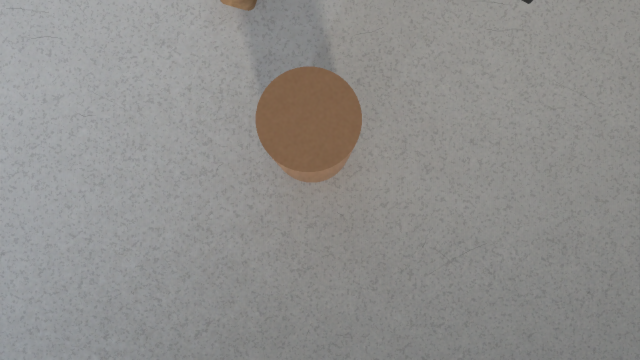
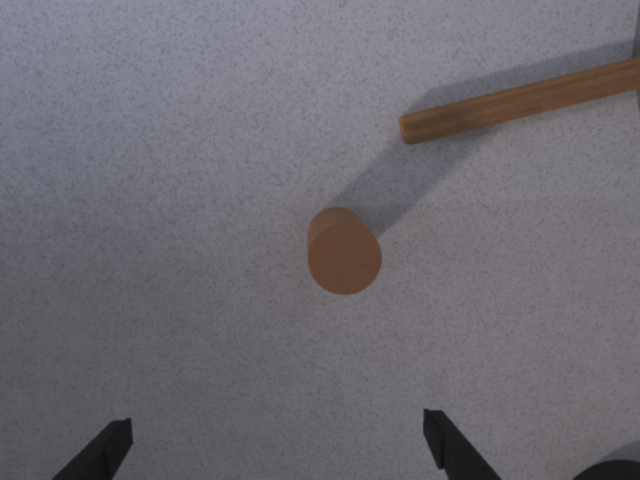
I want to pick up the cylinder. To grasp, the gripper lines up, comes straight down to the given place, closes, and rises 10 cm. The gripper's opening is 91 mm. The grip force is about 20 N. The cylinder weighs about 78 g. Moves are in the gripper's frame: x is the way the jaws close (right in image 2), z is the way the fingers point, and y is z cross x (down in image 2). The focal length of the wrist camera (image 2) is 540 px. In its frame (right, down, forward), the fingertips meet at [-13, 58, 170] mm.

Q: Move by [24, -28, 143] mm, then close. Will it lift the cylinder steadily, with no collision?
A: Yes
